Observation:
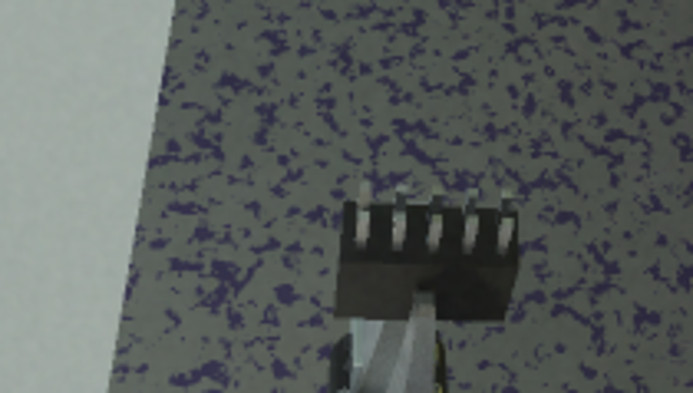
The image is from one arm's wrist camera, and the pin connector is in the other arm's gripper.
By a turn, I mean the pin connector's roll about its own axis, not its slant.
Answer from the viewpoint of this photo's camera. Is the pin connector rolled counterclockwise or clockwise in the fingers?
clockwise
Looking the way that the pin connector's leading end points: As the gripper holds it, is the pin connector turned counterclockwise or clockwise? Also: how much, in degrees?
counterclockwise, 4 deg
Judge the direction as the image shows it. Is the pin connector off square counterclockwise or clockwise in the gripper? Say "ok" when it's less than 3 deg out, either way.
clockwise
